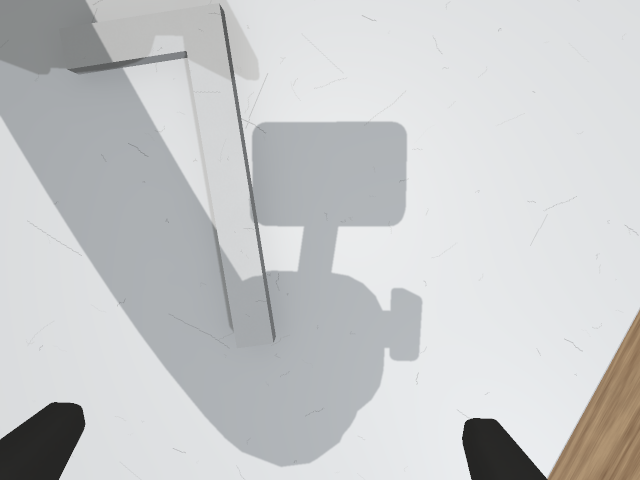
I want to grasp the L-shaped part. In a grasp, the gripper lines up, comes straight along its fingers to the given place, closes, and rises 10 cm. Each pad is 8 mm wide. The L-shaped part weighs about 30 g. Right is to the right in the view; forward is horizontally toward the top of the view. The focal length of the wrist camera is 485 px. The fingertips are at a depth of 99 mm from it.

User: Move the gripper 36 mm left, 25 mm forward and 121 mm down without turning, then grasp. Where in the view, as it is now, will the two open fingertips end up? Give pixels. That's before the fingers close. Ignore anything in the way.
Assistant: (137, 234) and (311, 240)

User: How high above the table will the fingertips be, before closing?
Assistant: 6 mm

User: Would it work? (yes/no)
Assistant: yes
